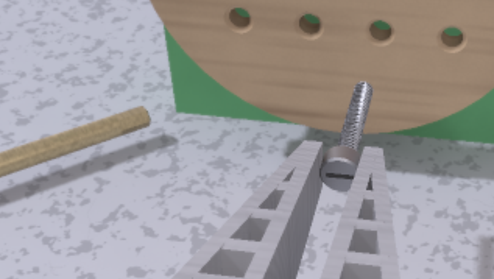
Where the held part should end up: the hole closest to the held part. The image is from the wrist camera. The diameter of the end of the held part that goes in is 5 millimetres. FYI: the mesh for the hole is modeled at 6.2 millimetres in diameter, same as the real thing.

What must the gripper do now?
It's lined up and straight, so slide it straight in.
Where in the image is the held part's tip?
[363, 89]
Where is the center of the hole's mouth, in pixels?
[379, 32]
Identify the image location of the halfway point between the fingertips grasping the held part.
[343, 166]
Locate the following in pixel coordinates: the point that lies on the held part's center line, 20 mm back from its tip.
[351, 133]
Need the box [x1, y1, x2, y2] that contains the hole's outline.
[369, 22, 390, 42]
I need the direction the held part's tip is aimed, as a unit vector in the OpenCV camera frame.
[0.12, -0.64, 0.76]
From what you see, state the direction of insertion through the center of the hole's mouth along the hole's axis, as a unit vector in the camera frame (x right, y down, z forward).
[0.12, -0.64, 0.76]
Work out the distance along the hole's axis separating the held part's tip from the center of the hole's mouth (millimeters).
29.8 mm
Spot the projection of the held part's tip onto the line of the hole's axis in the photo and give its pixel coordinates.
[364, 88]
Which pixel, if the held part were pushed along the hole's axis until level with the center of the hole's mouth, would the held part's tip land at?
[379, 32]
